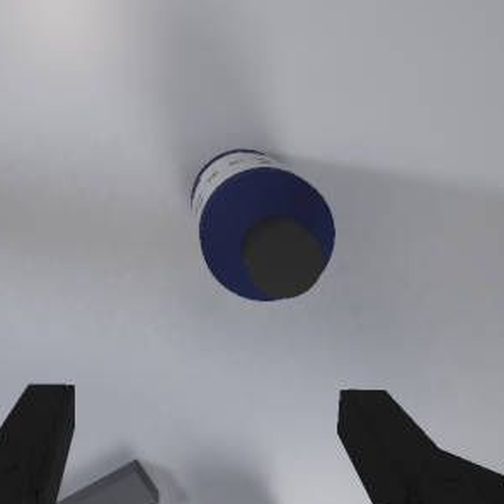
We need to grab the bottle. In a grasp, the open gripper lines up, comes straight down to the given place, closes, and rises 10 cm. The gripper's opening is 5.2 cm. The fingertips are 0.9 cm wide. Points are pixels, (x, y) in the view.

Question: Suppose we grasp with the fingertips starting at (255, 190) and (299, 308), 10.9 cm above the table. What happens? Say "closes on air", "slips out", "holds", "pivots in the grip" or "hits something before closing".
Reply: holds
